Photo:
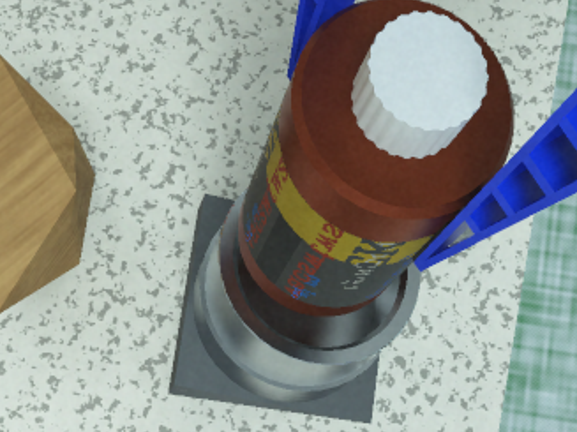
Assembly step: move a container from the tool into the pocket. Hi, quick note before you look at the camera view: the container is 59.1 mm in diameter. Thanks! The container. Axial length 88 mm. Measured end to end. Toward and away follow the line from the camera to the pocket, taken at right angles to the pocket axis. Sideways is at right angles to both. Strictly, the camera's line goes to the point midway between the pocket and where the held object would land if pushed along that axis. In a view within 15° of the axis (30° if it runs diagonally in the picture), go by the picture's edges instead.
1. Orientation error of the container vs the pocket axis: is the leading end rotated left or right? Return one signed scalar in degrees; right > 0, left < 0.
0

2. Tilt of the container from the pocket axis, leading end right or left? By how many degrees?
0 degrees

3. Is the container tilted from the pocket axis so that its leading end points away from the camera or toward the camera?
away

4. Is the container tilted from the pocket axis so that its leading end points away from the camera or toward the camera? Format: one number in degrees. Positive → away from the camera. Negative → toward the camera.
4

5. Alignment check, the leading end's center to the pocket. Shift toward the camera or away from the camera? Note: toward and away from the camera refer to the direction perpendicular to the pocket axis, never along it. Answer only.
toward

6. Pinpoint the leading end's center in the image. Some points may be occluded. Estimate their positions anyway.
x=319, y=236

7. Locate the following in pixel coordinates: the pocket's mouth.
x=321, y=263

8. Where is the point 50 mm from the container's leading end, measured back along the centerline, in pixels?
x=370, y=159

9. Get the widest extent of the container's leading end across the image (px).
157 px

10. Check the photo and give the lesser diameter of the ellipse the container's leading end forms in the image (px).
146 px

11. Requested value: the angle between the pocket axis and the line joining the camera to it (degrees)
32 degrees

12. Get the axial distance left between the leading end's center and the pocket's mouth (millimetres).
6.2 mm

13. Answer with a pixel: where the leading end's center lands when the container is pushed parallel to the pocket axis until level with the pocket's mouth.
x=313, y=245
